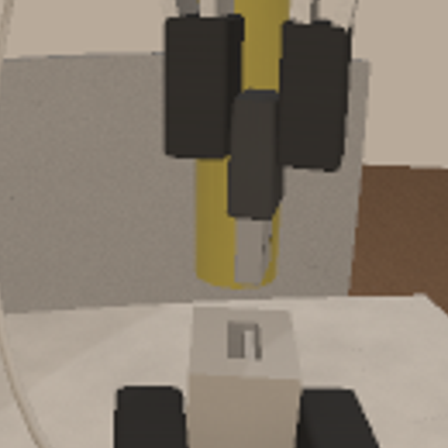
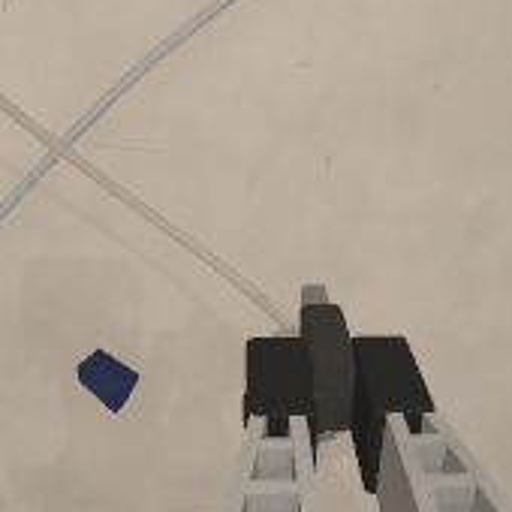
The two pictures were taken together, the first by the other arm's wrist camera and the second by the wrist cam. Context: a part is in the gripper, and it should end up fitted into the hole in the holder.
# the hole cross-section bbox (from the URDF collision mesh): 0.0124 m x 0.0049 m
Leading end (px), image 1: [252, 272]
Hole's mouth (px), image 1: [243, 339]
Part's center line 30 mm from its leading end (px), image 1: [260, 103]
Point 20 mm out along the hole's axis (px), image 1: [252, 207]
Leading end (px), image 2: [312, 310]
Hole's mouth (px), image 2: [322, 419]
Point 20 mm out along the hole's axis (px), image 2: [334, 478]
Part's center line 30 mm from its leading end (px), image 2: [331, 394]
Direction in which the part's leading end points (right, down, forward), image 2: [-0.01, -0.57, 0.82]
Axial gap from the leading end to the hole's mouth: 0.1 mm
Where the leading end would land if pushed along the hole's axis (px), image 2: [312, 310]
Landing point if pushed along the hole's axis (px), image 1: [252, 273]
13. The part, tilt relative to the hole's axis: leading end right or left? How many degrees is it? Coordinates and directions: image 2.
Right, 1°
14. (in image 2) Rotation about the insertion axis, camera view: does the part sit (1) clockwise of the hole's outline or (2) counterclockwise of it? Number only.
1
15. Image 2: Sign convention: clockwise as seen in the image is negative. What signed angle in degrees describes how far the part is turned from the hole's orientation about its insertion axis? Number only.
-11
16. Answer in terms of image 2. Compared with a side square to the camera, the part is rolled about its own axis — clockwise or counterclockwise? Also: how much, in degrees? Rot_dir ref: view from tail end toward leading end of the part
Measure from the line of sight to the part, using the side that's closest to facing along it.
Clockwise, 14°
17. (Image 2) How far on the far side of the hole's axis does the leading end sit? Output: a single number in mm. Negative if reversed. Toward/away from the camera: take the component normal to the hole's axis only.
-27.0
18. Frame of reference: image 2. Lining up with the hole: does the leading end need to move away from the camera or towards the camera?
Away
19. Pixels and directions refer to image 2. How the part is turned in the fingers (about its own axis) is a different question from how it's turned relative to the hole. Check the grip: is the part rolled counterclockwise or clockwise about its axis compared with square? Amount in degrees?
0°
